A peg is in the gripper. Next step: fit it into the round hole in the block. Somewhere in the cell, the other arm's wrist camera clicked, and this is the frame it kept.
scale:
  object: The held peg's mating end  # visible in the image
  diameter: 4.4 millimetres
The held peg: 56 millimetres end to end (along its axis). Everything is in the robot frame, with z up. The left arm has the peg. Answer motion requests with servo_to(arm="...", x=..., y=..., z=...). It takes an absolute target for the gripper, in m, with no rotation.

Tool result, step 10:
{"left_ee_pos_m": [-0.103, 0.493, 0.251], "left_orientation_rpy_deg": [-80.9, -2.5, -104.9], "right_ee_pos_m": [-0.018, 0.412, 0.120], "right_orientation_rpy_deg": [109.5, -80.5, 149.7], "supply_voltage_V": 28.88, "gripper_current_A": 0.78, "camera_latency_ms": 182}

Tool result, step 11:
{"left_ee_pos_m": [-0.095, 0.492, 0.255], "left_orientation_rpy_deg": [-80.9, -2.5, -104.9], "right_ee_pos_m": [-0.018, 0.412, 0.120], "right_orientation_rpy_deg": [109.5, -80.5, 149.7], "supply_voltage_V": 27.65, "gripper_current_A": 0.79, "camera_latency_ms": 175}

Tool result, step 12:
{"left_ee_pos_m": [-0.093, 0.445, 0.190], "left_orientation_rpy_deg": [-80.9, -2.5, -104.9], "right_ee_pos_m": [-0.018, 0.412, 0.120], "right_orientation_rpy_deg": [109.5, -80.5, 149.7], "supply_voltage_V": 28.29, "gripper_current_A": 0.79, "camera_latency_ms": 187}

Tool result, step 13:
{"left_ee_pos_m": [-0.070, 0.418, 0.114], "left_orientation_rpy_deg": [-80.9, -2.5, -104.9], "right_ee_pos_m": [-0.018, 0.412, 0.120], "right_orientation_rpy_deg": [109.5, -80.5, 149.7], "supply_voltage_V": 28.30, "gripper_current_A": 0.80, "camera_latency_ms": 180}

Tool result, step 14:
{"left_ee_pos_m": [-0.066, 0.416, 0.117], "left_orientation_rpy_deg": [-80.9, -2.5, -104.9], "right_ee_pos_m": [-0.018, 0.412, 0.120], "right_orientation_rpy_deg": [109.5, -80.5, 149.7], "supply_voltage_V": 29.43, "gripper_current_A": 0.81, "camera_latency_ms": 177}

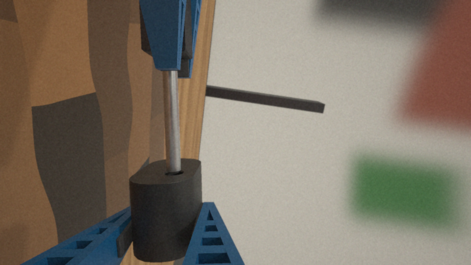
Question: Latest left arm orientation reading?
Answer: [-80.9, -2.5, -104.9]
